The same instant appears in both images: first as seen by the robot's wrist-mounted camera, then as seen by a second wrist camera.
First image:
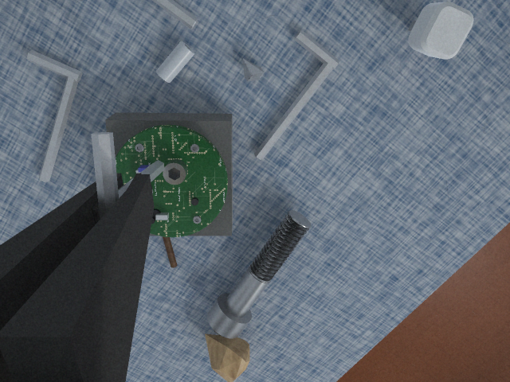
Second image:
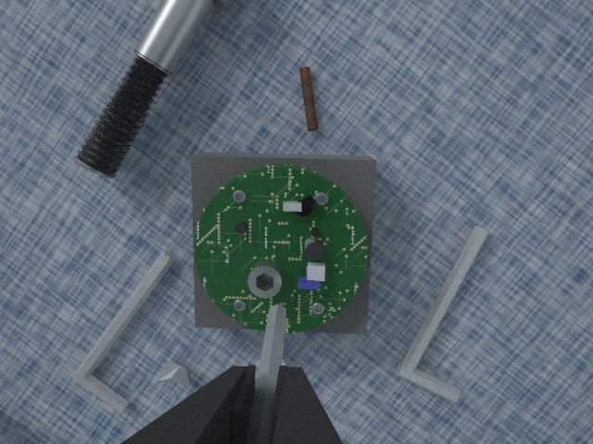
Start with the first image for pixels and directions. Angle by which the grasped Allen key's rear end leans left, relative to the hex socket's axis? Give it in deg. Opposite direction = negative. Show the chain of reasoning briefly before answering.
Tip at (158, 166)
50 mm back along its center line: (132, 188)
If it were straight, that would be at (136, 193)
The difference has a component of 3.5 px left
At about 2.27 px/mm, that's 3.5 / 2.27 = 1.5 mm
Its rear end leans asin(1.5 / 50) = 2° that way, so its tip points right
Final answer: 2
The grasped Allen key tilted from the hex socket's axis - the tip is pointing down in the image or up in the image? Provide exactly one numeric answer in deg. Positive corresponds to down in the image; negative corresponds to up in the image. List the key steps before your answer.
Tip at (158, 166)
50 mm back along its center line: (132, 188)
If it were straight, that would be at (136, 193)
The difference has a component of 4.7 px up in the image
At about 2.16 px/mm, that's 4.7 / 2.16 = 2.2 mm
Its rear end leans asin(2.2 / 50) = 3° that way, so its tip points down in the image
Final answer: 3
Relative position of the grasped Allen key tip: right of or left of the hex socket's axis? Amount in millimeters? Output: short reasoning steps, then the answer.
Tip at (158, 166), hex socket at (174, 173)
Gap along the axis ≈ 11.8 mm
Pushed straight in, it lands at (162, 161)
Its miss has a component of 10.7 px left
Scale that way ≈ 1.69 px/mm
Offset = 10.7 / 1.69 = 6.3 mm
Final answer: left, 6.3 mm
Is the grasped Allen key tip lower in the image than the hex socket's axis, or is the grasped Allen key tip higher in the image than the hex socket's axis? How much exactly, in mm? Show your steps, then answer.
Tip at (158, 166), hex socket at (174, 173)
Gap along the axis ≈ 11.8 mm
Pushed straight in, it lands at (162, 161)
Its miss has a component of 12.5 px up in the image
Scale that way ≈ 1.63 px/mm
Offset = 12.5 / 1.63 = 7.7 mm
Final answer: higher, 7.7 mm
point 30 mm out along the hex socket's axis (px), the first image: (165, 188)
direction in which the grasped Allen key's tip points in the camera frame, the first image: [0.00, -0.26, 0.97]
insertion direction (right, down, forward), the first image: [-0.03, -0.30, 0.95]
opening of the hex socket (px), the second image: (264, 282)
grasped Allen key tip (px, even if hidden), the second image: (277, 312)
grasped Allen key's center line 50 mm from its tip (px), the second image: (267, 391)
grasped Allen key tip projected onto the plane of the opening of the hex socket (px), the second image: (280, 300)
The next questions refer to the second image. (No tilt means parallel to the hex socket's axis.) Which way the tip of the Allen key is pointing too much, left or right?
It points too much to the left.
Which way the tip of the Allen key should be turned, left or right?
It should be turned to the right.
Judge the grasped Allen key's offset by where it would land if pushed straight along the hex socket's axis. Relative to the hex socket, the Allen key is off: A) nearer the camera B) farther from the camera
B
